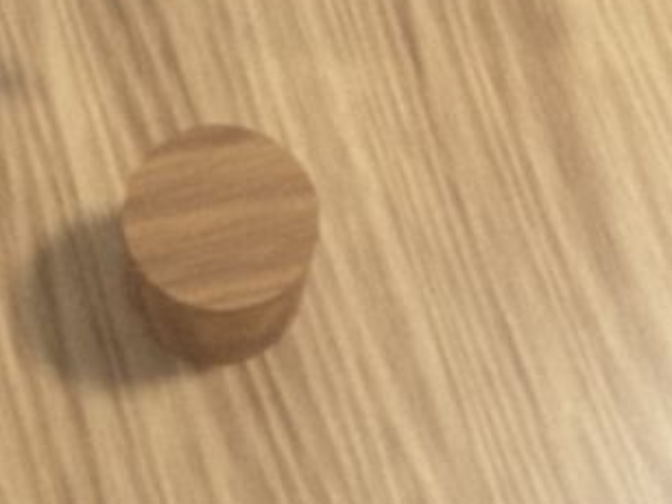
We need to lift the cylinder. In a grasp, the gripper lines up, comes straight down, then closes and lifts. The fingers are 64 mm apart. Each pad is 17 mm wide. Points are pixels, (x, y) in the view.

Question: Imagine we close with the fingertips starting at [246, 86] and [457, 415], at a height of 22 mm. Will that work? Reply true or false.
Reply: false
